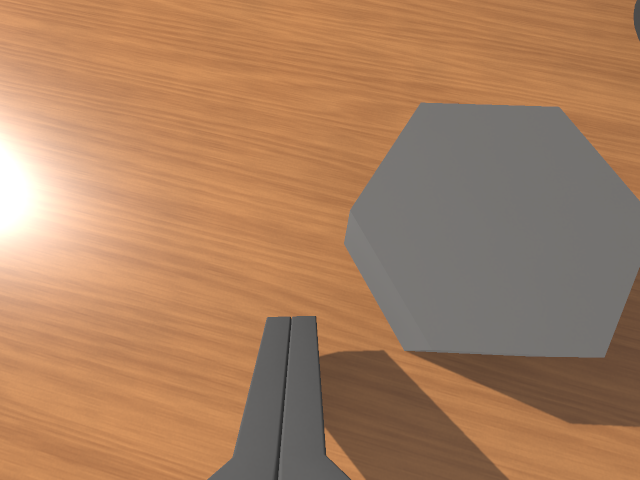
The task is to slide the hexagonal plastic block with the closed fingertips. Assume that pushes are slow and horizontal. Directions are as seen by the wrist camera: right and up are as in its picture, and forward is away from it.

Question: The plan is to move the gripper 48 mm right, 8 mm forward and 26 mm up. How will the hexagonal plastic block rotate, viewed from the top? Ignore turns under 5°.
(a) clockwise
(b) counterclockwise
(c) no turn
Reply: c
